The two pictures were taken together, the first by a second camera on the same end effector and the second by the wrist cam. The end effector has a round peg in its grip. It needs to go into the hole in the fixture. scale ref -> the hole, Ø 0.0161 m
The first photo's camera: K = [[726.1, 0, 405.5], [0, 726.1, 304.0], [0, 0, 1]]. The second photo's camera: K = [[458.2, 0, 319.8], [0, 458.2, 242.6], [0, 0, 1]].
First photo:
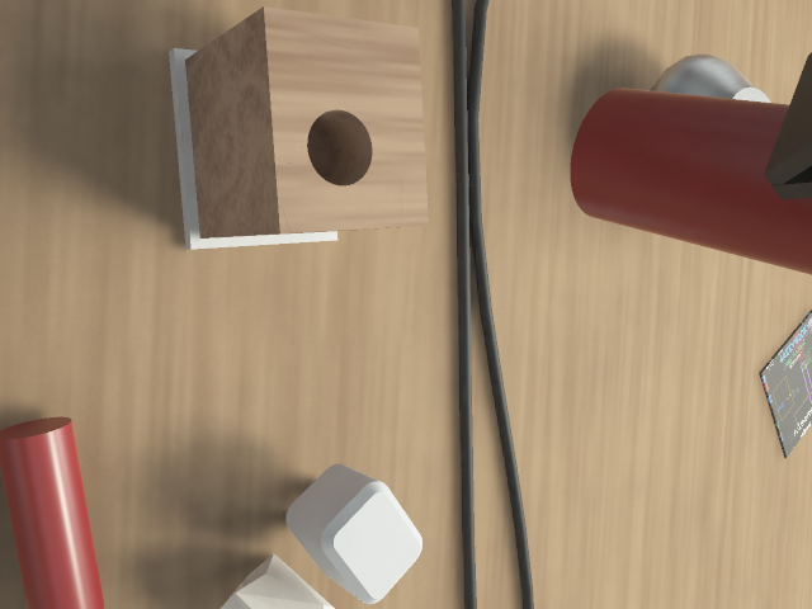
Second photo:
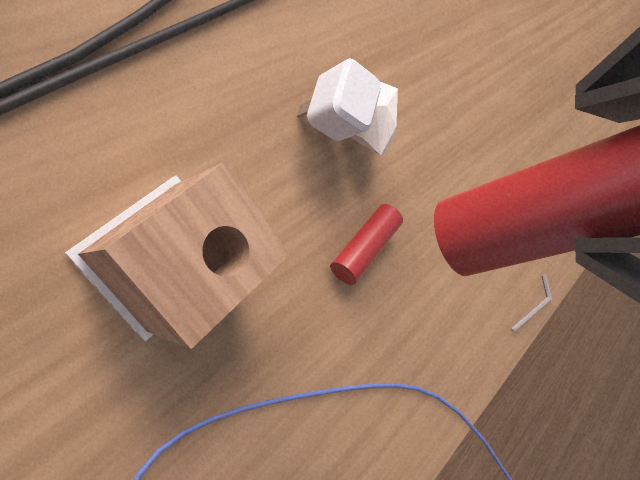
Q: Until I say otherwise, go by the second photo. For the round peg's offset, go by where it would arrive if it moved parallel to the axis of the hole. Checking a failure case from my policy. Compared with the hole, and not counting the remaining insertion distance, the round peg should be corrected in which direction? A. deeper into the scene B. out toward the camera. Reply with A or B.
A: B
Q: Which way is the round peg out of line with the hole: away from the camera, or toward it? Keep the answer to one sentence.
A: It is out of line away from the camera.
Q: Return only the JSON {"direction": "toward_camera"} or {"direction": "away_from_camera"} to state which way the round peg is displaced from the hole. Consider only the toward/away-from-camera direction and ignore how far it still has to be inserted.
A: {"direction": "away_from_camera"}
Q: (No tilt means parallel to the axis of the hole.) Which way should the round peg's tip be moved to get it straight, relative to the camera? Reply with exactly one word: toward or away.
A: away
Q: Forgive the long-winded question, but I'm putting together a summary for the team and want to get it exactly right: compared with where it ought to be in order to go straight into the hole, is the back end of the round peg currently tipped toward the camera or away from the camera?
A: Away
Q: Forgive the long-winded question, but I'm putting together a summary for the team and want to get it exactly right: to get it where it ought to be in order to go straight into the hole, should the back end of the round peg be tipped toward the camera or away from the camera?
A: Toward
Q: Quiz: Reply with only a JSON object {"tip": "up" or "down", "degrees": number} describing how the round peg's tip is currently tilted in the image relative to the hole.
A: {"tip": "down", "degrees": 12}
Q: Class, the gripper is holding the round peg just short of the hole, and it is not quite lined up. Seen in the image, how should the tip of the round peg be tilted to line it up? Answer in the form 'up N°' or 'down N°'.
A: up 12°
